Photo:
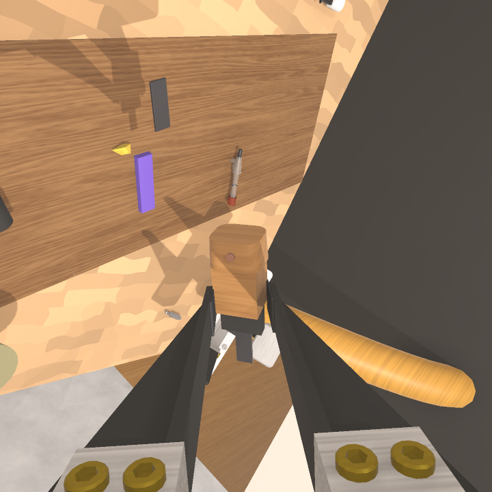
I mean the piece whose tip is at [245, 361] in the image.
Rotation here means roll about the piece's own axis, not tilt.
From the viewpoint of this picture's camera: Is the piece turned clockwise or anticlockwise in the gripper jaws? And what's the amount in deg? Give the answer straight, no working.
19.8° clockwise
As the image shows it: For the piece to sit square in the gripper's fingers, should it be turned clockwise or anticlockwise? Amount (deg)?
19.8° anticlockwise
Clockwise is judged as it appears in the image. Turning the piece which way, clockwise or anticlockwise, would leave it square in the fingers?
Anticlockwise
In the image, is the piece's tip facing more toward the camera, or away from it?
Away
